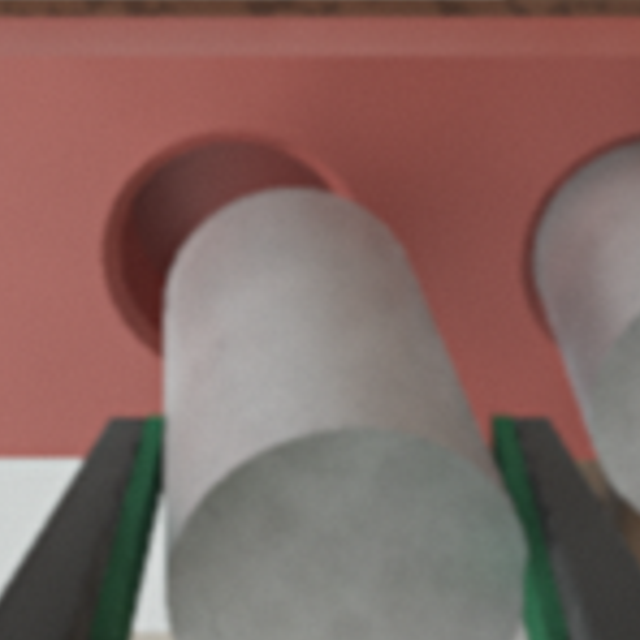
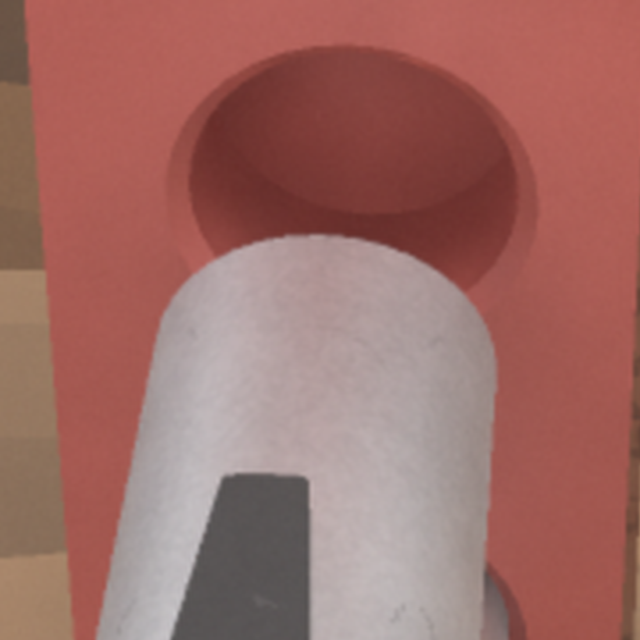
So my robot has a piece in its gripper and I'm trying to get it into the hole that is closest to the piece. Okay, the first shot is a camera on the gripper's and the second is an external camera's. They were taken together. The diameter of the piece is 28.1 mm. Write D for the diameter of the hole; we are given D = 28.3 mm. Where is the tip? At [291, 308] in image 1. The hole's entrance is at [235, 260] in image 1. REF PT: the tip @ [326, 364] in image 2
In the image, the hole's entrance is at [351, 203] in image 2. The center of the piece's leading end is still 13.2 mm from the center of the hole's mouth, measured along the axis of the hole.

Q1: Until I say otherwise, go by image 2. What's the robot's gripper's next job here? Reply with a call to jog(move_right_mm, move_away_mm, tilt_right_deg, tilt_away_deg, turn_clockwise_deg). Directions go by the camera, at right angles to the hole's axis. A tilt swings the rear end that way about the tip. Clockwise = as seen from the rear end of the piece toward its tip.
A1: jog(0.2, -7.0, -1, -5, 0)
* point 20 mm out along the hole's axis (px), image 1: [225, 322]
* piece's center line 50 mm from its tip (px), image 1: [335, 526]
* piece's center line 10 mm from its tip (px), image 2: [314, 452]
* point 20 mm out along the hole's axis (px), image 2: [330, 349]
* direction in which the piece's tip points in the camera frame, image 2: [0.02, -0.57, 0.82]
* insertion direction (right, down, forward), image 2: [0.02, -0.49, 0.87]
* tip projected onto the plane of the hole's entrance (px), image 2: [340, 269]
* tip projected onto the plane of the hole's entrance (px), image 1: [294, 268]
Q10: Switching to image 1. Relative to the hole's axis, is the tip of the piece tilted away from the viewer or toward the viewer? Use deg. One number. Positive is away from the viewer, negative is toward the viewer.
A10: 1
